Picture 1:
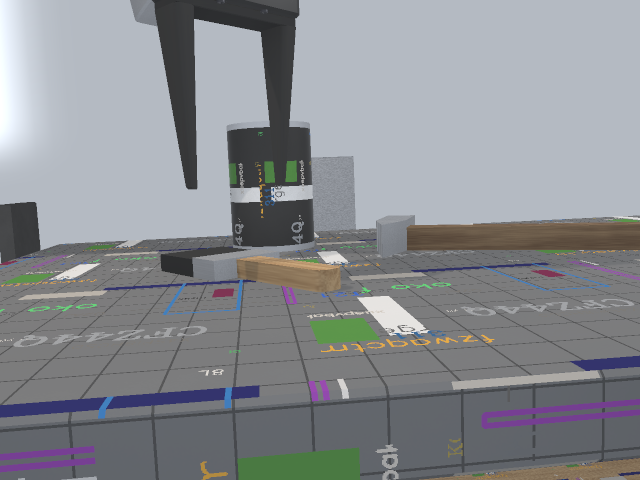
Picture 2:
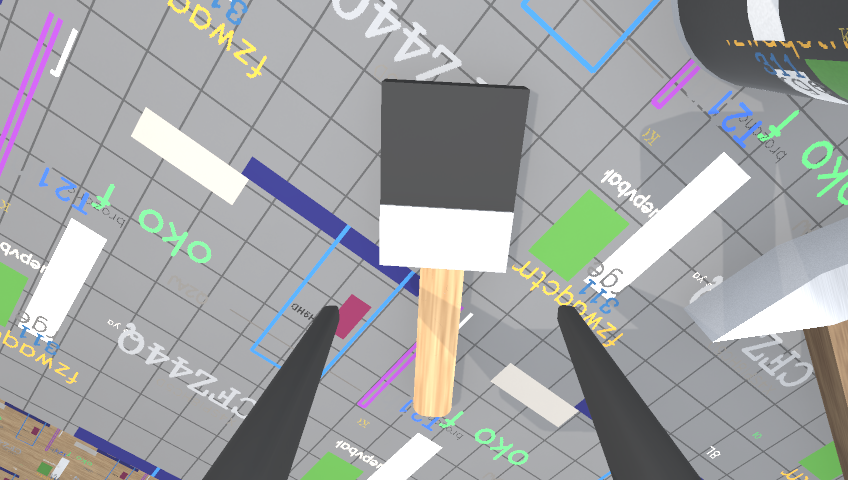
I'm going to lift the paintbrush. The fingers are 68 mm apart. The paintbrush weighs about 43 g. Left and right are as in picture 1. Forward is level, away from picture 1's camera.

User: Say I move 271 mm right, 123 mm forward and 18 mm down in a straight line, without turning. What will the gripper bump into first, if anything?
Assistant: Nothing
